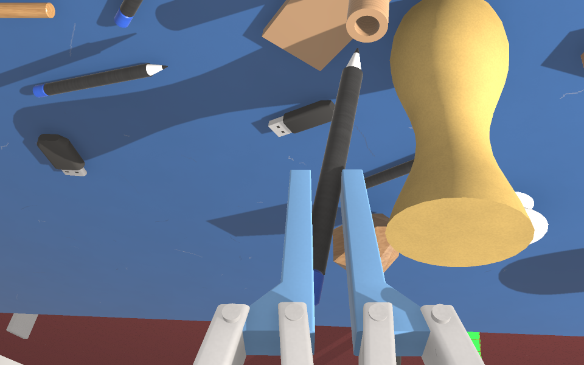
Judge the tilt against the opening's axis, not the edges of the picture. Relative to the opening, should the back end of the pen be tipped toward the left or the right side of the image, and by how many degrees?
Toward the right side, 4.6 degrees

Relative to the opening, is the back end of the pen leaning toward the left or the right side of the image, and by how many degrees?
Toward the left side, 4.6 degrees

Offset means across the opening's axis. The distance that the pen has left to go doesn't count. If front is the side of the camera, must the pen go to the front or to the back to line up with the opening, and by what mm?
To the front, 3.7 mm.

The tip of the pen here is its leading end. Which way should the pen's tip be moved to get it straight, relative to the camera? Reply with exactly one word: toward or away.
away

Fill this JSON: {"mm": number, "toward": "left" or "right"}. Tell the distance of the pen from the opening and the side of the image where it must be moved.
{"mm": 2.8, "toward": "right"}

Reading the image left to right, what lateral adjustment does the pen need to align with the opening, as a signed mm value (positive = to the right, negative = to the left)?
+2.8 mm

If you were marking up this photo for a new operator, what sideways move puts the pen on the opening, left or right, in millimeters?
Right, 2.8 mm
